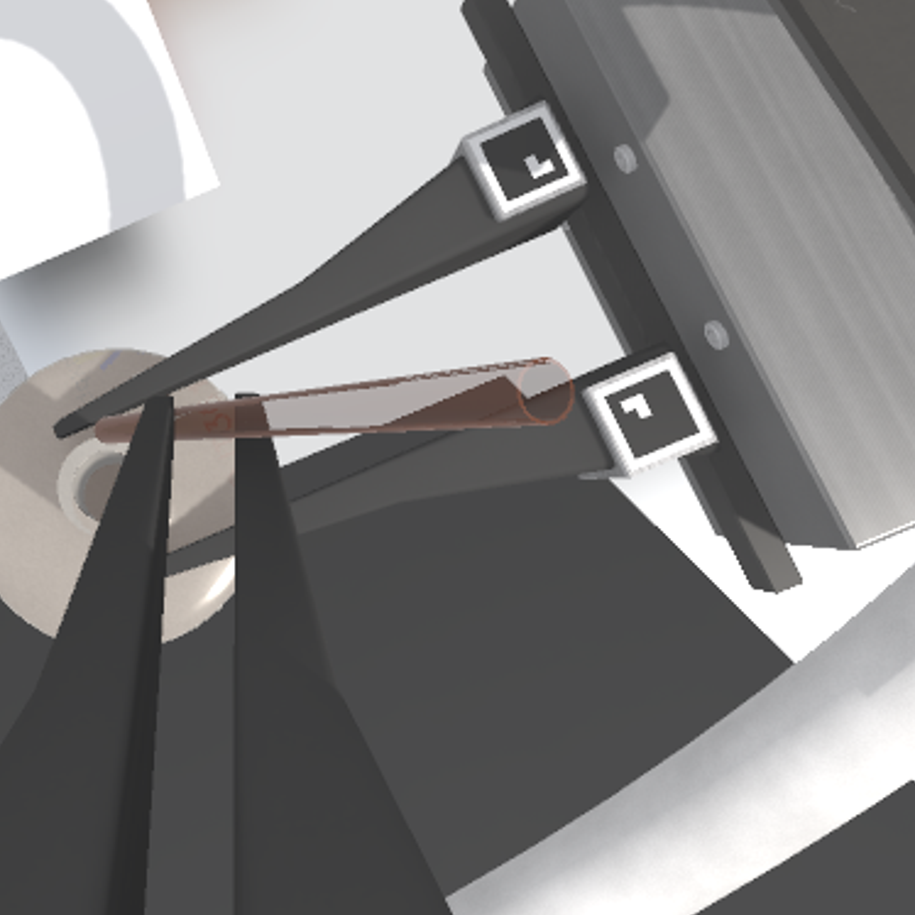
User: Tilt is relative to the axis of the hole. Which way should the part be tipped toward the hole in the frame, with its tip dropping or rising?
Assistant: dropping
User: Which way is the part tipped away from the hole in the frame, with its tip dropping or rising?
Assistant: rising
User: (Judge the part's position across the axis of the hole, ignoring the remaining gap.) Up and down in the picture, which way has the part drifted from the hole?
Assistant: Up
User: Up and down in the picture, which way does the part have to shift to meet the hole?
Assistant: Down
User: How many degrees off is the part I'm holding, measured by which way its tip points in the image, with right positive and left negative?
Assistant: -17°
